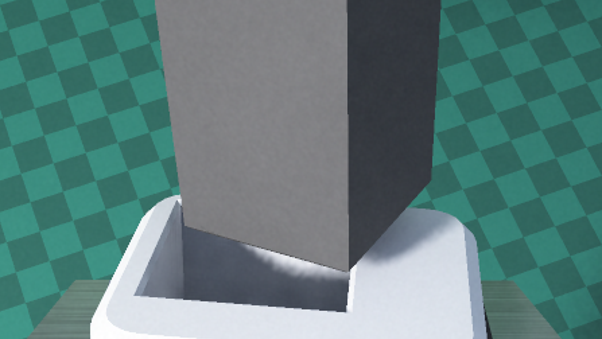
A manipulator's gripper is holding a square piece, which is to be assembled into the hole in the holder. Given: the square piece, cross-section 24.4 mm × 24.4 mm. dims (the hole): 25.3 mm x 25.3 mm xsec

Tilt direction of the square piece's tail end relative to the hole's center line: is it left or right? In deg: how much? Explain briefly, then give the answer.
Tip at [310, 208]
20 mm back along its center line: [305, 67]
If it were straight, that would be at [316, 62]
The difference has a component of 11.9 px left
At about 8.14 px/mm, that's 11.9 / 8.14 = 1.5 mm
Its tail end leans asin(1.5 / 20) = 4° that way, so its tip points right
Answer: 4° left
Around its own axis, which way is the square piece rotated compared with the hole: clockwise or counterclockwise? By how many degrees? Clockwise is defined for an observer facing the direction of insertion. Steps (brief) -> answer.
Across its tip, its midline runs from [240, 190] to [385, 227]
Matched to the hole, that would run from [228, 207] to [394, 209]
So it's rolled about 24° clockwise
Answer: 24° clockwise
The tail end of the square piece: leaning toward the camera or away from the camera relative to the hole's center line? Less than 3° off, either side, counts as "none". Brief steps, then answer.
If it were straight, the square piece would be seen about 63° from end-on
It's seen about 59° from end-on
Its tail end leans 63 - 59 = 4° toward the camera, so its tip points away from the camera
Answer: toward
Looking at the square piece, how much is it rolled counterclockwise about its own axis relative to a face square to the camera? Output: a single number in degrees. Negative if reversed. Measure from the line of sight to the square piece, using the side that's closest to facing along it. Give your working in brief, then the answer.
Across its tip, its midline runs from [240, 190] to [385, 227]
Square to the camera, that would run from [227, 212] to [394, 204]
So it's rolled about 30° clockwise
Answer: -30
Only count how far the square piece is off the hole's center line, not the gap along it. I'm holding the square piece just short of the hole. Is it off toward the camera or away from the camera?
It's off away from the camera.
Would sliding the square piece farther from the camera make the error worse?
Yes
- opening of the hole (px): [255, 250]
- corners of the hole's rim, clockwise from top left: [180, 201], [356, 213], [346, 309], [140, 293]
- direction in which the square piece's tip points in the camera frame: [0.07, 0.77, 0.63]
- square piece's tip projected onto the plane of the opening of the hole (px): [309, 226]
